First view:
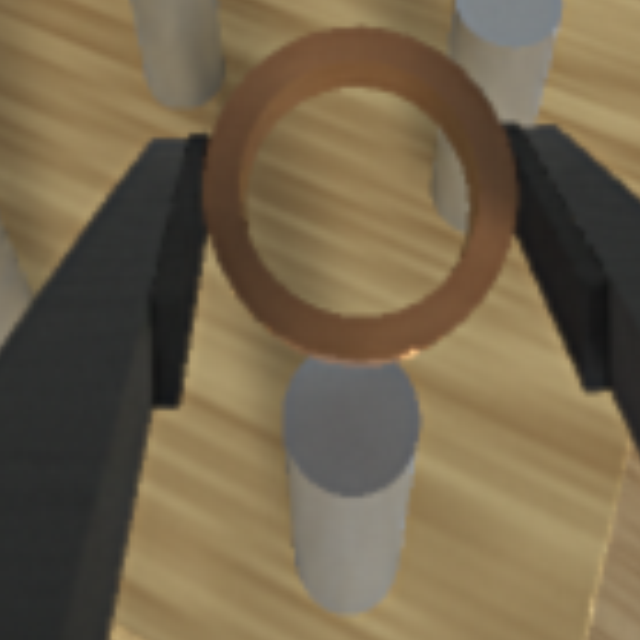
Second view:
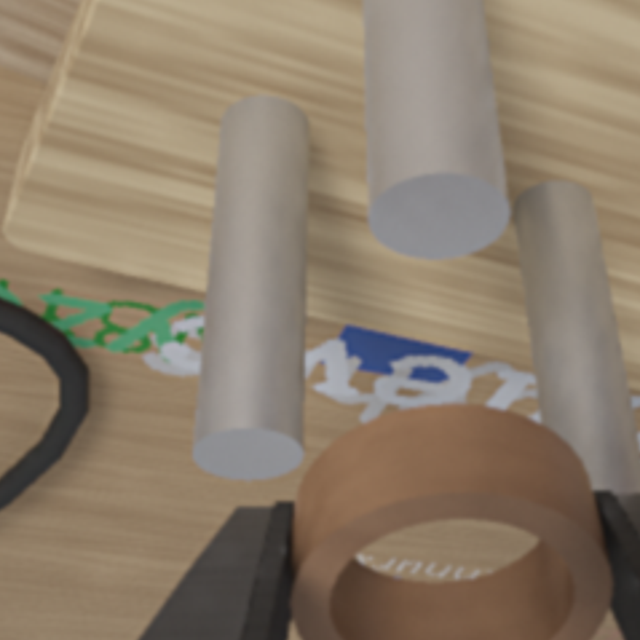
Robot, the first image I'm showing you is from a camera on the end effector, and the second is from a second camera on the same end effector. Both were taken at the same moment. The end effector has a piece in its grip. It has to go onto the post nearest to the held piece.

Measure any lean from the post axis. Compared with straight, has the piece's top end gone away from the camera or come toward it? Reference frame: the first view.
Toward

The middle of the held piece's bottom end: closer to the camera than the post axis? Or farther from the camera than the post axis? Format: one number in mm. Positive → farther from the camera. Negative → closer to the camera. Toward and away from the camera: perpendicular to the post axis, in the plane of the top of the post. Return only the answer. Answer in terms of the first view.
10.6

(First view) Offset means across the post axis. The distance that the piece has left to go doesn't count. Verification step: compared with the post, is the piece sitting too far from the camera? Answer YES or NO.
YES
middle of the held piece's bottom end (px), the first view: [357, 200]
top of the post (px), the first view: [351, 416]
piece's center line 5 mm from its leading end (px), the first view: [358, 191]
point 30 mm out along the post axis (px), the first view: [355, 296]
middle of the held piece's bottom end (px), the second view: [443, 508]
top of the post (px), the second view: [439, 217]
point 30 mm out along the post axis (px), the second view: [462, 524]
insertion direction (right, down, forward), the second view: [-0.04, -0.72, 0.70]
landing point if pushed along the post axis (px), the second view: [428, 281]
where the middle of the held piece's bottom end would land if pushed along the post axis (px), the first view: [353, 302]
